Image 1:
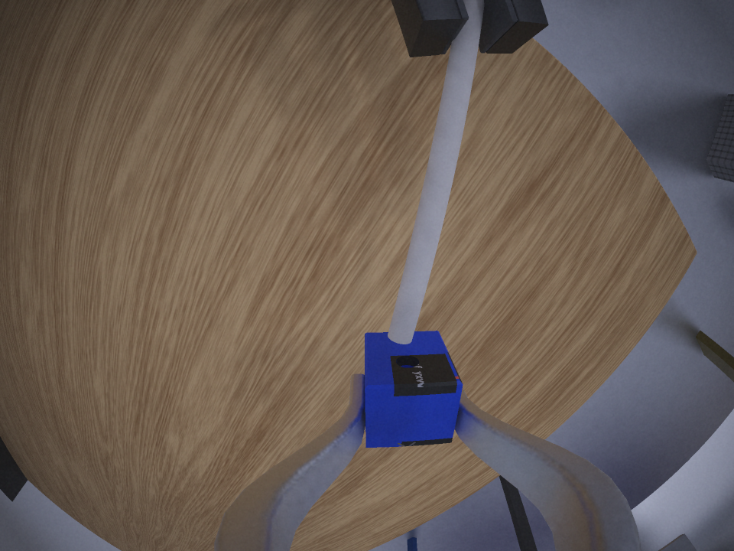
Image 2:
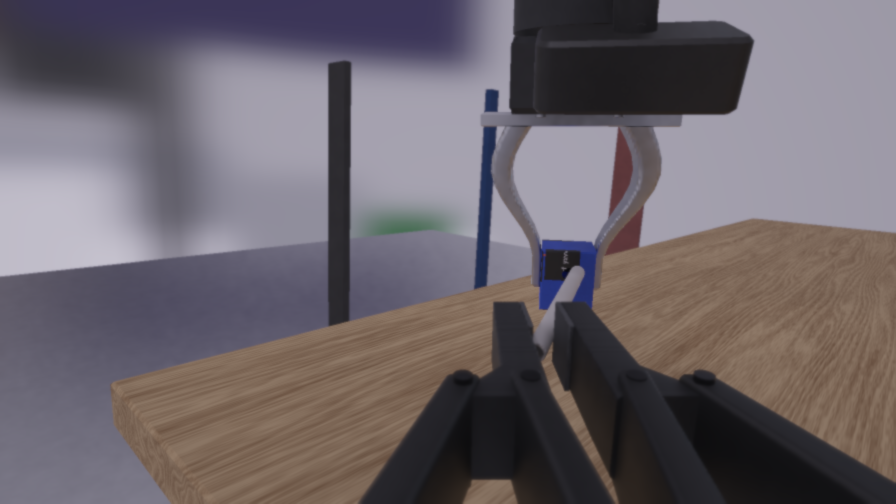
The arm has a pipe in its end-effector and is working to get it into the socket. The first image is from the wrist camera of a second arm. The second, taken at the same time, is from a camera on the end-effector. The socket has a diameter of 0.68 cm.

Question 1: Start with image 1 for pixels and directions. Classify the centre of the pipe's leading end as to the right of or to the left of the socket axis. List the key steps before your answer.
Tip at x=399, y=337, socket at x=407, y=361
Gap along the axis ≈ 10.4 mm
Pushed straight in, it lands at x=398, y=370
Its miss has a component of 8.6 px to the left
Scale that way ≈ 3.48 px/mm
Offset = 8.6 / 3.48 = 2.5 mm
Final answer: Left

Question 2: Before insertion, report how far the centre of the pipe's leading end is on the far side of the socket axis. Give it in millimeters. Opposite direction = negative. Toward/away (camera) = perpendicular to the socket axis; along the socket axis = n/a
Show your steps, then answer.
Image 1: tip at x=399, y=337, socket at x=407, y=361
Image 2: tip at x=577, y=272, socket at x=569, y=274
Let g be the gap along the axis, d the offset away from image 1's camera, and s the offset to the right in image 1
s ≈ -2.5 mm
In image 1 it looks 6.2 mm out along the axis: 0.84 g + 0.54 d + 0.01 s = 6.2
In image 2 it looks -0.2 mm out along the axis: 0.3 g + 0.89 d - 0.35 s = -0.2
Solving: g = 10.5 mm, d = -4.7 mm
Final answer: -4.7

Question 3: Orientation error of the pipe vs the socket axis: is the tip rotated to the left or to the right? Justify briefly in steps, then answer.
Tip at x=399, y=337
50 mm back along its center line: x=446, y=145
If it were straight, that would be at x=402, y=139
The difference has a component of 44.3 px to the right
At about 4.3 px/mm, that's 44.3 / 4.3 = 10.3 mm
Its tail end leans asin(10.3 / 50) = 12° that way, so its tip points to the left
Final answer: Left
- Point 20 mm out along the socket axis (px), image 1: x=410, y=298
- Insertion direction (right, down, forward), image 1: [0.01, 0.95, 0.30]
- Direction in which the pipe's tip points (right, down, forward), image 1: [-0.19, 0.93, 0.30]
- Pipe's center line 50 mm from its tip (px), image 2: x=559, y=307
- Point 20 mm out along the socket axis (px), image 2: x=571, y=287
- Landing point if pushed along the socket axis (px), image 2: x=575, y=266
